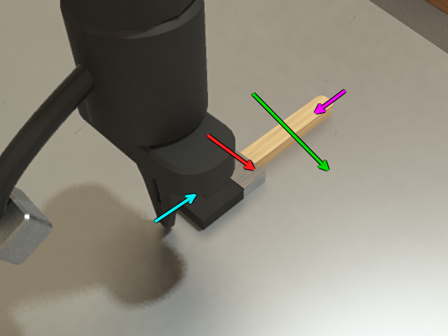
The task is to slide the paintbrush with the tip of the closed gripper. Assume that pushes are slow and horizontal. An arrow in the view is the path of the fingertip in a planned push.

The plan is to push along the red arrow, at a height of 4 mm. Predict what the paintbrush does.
It slides, and turns counterclockwise by about 10° (seen from above).
